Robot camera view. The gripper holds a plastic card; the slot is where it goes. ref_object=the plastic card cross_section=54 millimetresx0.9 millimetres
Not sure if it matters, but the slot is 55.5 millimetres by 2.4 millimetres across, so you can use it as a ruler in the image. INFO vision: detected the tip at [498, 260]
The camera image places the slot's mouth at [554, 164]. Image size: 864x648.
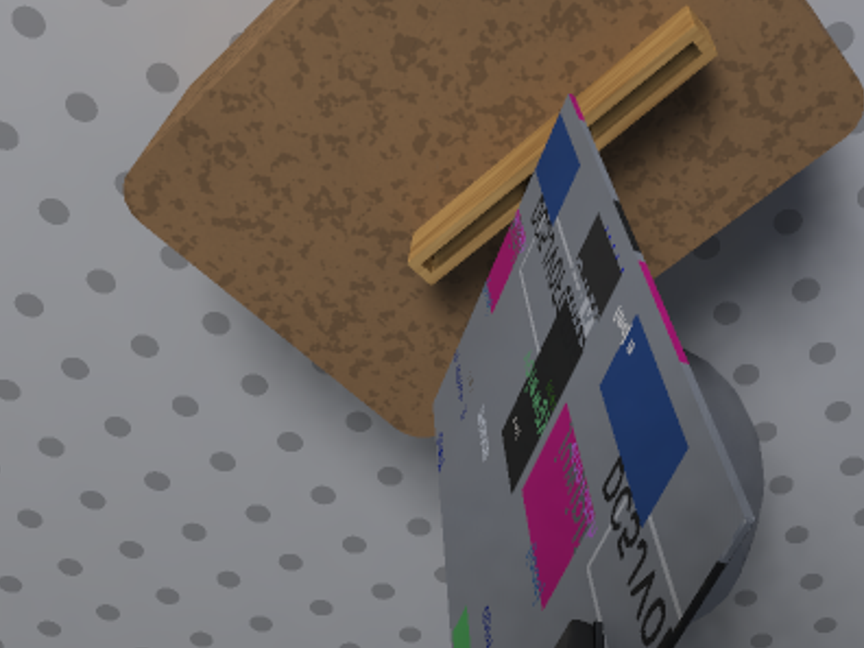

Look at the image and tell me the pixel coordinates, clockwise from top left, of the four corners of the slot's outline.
[420, 264], [692, 41], [702, 53], [431, 273]
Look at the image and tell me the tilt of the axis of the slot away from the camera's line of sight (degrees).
25°
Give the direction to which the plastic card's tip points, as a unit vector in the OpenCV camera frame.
[-0.14, -0.53, 0.84]
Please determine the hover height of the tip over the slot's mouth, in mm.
15 mm
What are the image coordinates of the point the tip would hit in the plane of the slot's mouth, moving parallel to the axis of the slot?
[501, 212]
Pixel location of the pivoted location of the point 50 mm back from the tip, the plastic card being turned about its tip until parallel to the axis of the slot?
[484, 489]
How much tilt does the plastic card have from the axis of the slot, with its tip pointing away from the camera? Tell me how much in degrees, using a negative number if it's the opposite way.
1
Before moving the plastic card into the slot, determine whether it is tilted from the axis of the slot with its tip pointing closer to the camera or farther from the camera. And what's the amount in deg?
farther, 1°
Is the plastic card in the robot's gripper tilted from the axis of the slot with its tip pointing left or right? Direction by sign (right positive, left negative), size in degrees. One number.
-7
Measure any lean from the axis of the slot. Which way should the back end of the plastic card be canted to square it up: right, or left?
It should be canted left.
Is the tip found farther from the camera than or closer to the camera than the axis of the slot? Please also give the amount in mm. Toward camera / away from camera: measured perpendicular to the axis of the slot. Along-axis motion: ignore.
farther, 9 mm
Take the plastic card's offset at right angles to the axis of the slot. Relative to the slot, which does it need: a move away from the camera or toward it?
toward
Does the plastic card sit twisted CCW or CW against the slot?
It sits twisted 25° CCW.
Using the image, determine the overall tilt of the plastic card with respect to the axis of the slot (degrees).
7°
